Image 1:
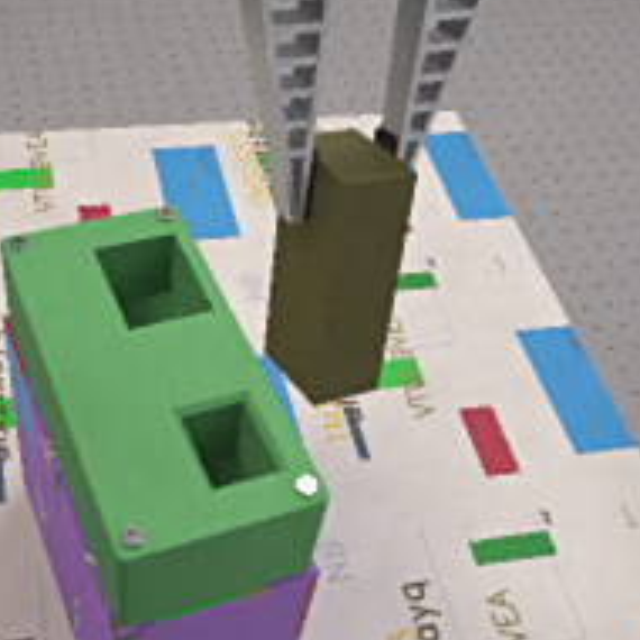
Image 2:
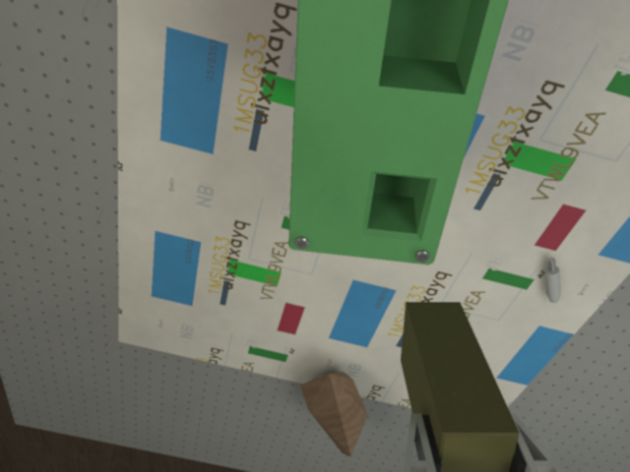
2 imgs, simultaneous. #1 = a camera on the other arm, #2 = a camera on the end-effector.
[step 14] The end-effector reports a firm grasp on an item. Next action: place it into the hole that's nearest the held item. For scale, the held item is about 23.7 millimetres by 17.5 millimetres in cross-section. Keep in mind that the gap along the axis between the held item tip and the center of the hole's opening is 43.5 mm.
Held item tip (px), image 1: (319, 372)
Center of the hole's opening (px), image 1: (229, 439)
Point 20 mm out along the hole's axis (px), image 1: (235, 393)
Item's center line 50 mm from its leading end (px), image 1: (347, 176)
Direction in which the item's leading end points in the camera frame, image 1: [-0.07, 0.80, 0.60]
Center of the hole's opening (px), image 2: (397, 208)
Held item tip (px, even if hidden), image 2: (428, 330)
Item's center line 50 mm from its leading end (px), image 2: (468, 453)
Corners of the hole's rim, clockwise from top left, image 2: (376, 176), (430, 182), (417, 237), (367, 231)
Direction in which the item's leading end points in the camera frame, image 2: [0.00, -0.44, 0.90]
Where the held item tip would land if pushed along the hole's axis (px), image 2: (421, 245)
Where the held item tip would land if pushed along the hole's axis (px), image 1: (294, 476)

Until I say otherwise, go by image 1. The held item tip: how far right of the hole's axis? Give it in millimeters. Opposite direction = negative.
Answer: 19.4

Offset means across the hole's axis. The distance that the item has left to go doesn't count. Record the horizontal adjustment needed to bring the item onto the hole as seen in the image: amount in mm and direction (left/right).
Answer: 19.4 mm left

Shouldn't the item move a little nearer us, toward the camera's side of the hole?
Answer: No

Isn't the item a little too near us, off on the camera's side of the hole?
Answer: Yes

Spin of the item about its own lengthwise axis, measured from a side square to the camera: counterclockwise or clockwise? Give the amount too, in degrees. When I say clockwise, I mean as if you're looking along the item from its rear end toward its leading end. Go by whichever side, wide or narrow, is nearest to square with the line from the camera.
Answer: Counterclockwise, 36°

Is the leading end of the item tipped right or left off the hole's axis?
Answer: Right

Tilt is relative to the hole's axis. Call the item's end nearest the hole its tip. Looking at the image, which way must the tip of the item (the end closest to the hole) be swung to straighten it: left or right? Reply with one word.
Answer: left

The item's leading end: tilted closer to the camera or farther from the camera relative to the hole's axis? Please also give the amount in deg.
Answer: Closer, 14°

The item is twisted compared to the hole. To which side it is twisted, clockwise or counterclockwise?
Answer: Counterclockwise

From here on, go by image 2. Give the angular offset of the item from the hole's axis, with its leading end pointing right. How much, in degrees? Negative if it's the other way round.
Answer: -8

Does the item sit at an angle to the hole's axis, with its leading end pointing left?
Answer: Yes

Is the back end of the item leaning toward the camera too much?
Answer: Yes
